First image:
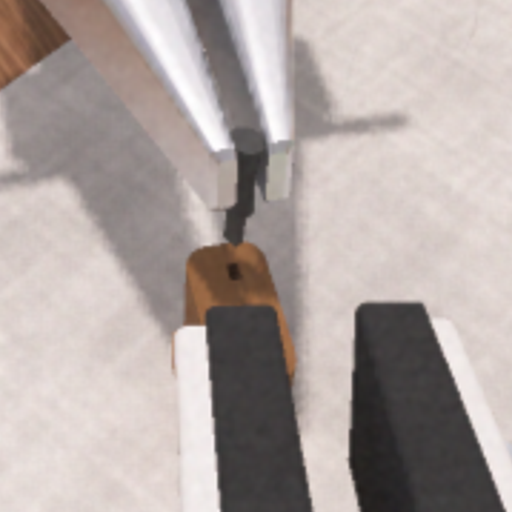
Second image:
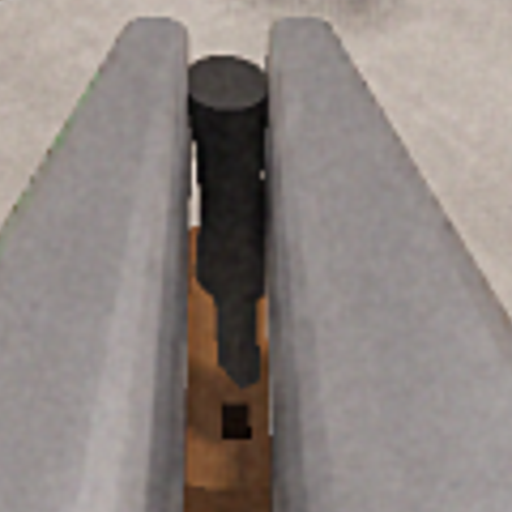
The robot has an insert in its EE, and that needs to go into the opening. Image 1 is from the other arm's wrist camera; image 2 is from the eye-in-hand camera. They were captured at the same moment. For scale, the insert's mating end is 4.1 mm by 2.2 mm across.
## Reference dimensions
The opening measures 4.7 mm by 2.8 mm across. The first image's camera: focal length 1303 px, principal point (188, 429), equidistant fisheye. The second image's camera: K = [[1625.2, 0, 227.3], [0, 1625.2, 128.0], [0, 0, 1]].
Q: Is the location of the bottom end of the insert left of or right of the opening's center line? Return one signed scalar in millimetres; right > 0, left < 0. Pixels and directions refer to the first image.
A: -1
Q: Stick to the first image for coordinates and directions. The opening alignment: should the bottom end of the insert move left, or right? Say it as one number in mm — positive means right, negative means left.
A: 1
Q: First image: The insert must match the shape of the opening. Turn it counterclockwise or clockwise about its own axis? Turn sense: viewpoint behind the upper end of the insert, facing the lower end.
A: clockwise
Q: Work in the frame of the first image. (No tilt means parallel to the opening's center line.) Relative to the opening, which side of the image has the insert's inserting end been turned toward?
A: Left
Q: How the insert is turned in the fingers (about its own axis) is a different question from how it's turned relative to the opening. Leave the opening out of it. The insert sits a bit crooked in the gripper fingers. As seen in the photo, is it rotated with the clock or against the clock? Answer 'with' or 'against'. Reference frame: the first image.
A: against
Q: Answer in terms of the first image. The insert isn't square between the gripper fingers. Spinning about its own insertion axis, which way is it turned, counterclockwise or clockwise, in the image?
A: counterclockwise
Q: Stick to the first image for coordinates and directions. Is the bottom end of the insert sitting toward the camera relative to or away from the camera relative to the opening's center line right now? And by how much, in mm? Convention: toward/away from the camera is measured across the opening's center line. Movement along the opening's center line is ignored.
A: away, 2 mm
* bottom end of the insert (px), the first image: (232, 240)
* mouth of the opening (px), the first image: (234, 271)
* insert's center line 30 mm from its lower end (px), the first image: (245, 151)
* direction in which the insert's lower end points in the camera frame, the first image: [-0.06, 0.49, 0.87]
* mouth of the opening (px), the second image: (236, 421)
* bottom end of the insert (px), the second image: (238, 372)
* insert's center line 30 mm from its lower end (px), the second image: (227, 115)
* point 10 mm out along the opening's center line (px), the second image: (236, 347)
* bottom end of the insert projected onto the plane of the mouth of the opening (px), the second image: (238, 439)
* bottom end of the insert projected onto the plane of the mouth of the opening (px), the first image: (230, 263)
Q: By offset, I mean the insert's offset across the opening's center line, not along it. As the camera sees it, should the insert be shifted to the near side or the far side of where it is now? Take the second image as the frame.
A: the far side
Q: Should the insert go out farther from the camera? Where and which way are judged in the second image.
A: Yes
